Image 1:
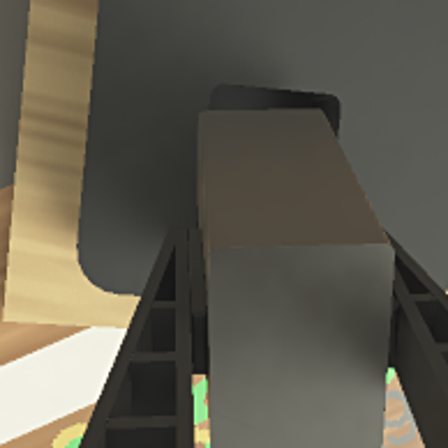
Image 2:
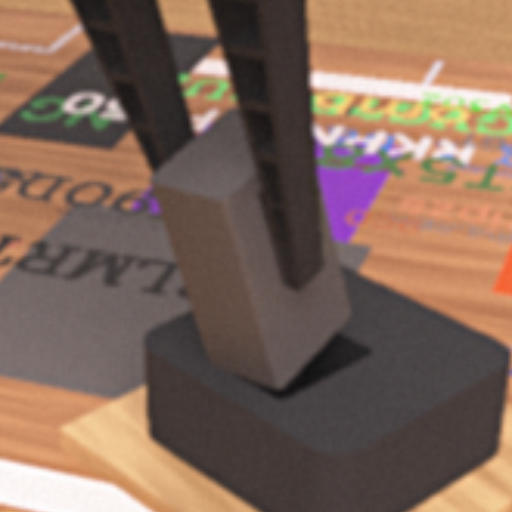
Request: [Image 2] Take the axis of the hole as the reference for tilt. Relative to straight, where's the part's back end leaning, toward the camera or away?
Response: It's leaning toward the camera.
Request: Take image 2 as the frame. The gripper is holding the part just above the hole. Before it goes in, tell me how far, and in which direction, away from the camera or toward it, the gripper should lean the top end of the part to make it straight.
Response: 9 degrees, away from the camera
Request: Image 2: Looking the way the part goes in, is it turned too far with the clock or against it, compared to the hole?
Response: Against it
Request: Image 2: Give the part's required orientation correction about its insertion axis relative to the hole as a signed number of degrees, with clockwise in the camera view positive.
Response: 7°
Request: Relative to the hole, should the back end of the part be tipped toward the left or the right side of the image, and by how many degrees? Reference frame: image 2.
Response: Toward the right side, 13 degrees
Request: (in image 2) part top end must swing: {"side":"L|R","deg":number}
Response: {"side":"R","deg":13}
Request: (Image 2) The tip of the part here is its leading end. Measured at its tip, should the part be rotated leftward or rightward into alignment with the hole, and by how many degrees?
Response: Leftward, 13°
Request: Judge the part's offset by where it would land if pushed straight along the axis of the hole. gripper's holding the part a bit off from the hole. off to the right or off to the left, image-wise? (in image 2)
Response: to the left
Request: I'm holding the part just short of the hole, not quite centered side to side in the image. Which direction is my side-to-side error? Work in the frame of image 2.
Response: Leftward.
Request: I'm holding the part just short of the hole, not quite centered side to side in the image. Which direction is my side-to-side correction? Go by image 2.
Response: Rightward.
